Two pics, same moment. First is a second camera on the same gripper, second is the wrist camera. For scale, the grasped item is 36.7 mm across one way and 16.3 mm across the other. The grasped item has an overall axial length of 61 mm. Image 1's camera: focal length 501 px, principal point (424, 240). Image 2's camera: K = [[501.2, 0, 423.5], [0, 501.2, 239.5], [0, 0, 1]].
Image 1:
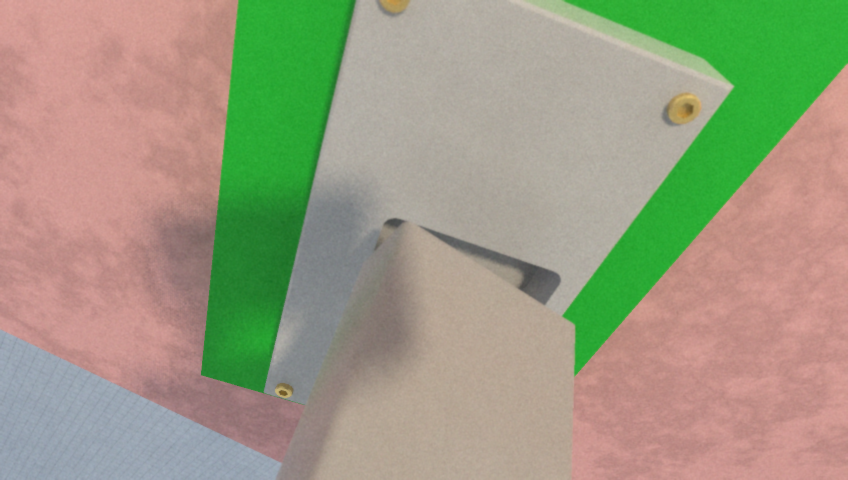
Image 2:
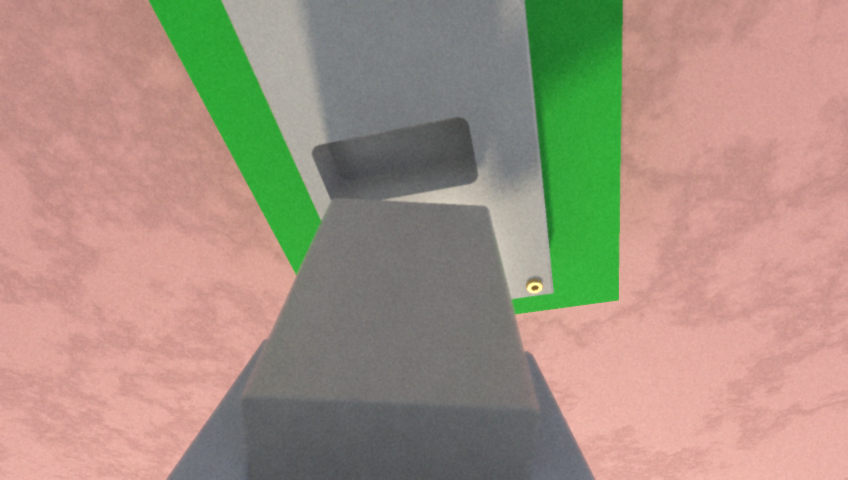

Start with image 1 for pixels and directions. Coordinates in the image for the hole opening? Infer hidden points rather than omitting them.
(461, 277)

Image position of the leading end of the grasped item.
(468, 295)

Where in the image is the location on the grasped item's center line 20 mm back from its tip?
(447, 399)

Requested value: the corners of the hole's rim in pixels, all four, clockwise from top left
(386, 214), (566, 275), (525, 332), (363, 279)

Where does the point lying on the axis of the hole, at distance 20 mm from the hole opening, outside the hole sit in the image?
(456, 349)

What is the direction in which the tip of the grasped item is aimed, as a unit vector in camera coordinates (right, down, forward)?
[0.22, -0.71, 0.67]

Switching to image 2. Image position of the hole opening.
(395, 165)

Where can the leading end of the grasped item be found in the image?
(408, 233)

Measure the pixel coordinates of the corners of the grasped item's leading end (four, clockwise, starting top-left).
(329, 197), (489, 205), (482, 267), (332, 259)

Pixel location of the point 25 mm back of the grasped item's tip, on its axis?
(403, 292)

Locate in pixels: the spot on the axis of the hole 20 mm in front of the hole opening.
(389, 212)

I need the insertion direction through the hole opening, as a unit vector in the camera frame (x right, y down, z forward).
[0.03, -0.63, 0.77]

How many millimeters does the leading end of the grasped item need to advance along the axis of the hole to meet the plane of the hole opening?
16 mm

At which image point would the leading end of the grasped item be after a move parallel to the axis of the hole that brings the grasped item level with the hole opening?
(411, 195)

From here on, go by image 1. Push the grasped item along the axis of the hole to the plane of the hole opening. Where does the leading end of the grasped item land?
(471, 242)

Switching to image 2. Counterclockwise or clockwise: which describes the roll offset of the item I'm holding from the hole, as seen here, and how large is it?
Clockwise, 16°.

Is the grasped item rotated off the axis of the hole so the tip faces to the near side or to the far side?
far side

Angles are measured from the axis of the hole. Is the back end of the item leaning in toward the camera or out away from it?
toward

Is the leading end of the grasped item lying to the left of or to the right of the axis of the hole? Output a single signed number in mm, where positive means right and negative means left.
+5

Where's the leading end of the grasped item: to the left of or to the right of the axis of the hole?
right

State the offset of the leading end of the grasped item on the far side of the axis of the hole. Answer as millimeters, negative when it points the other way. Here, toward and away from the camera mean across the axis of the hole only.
+9

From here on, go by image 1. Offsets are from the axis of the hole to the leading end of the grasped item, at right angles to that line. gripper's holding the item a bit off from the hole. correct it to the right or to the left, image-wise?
to the left

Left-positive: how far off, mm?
-2 mm
